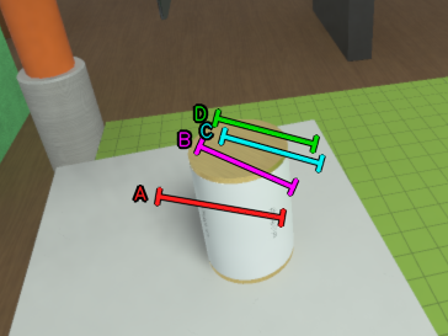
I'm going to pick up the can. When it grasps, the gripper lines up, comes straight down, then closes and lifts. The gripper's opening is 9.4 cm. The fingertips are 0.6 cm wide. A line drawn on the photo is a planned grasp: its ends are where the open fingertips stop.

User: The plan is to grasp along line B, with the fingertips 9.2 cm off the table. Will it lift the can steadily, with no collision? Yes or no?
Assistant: Yes
